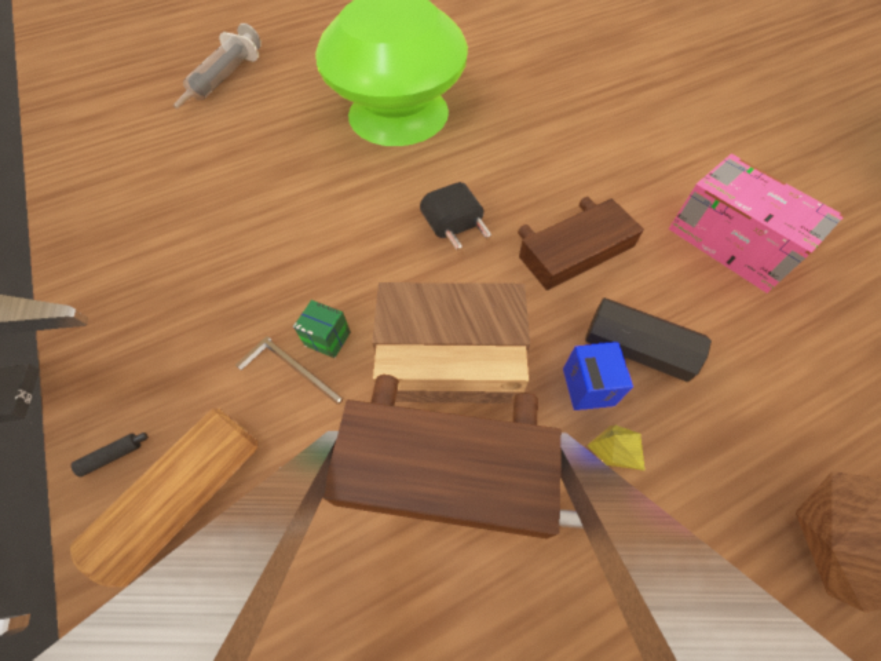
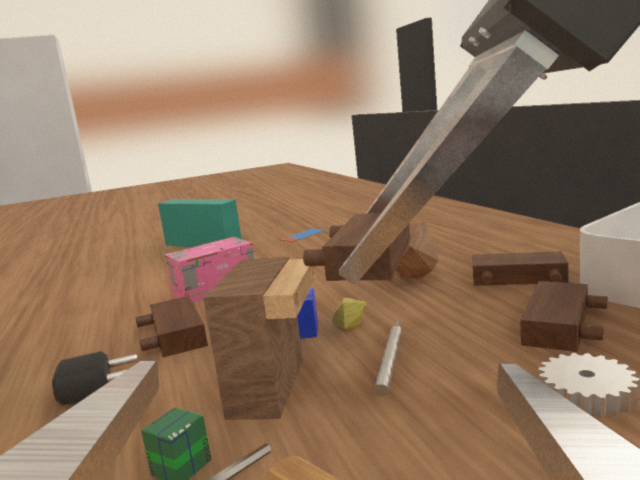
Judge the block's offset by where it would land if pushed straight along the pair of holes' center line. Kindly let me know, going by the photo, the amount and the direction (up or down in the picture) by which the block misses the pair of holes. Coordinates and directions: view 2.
Up, 19.4 mm

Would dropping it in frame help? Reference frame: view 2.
Yes

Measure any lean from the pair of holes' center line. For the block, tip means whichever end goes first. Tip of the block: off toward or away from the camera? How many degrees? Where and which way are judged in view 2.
Away, 7°

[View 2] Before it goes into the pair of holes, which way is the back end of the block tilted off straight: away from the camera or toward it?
The back end is tilted 7° toward the camera.

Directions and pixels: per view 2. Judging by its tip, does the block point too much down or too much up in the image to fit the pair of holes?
up

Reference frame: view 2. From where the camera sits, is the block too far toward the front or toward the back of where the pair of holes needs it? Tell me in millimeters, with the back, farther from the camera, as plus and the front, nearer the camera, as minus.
-4.0 mm

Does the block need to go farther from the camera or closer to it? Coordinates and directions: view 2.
Farther from the camera, by 4.0 mm.

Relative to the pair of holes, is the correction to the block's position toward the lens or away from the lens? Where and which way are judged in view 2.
Away from the lens
